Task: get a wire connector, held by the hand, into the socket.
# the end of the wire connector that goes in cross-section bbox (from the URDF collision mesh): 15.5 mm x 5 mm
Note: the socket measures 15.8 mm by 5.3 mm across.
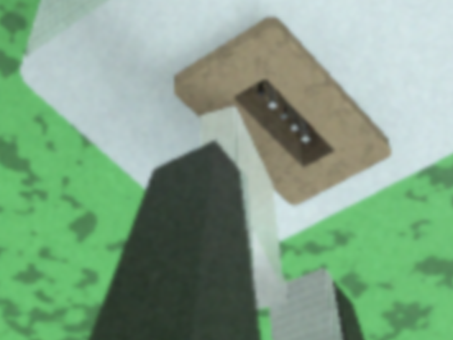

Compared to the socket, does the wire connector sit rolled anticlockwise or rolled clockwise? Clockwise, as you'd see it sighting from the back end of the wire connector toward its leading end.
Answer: Clockwise

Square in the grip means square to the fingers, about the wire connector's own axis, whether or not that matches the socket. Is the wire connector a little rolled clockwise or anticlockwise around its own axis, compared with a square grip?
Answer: Clockwise

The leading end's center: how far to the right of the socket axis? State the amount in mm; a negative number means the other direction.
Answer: -6.6

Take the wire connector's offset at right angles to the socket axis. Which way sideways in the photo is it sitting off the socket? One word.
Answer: left

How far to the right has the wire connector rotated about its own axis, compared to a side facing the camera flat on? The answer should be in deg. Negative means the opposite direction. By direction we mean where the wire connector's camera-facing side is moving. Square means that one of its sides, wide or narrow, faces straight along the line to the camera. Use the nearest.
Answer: -17

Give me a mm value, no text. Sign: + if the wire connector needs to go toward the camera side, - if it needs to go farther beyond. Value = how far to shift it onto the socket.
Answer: 3.9
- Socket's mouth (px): (284, 124)
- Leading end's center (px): (237, 150)
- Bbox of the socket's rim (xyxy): [232, 77, 335, 168]
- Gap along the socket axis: 0.1 mm
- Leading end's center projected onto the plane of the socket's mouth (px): (237, 150)
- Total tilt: 0 degrees
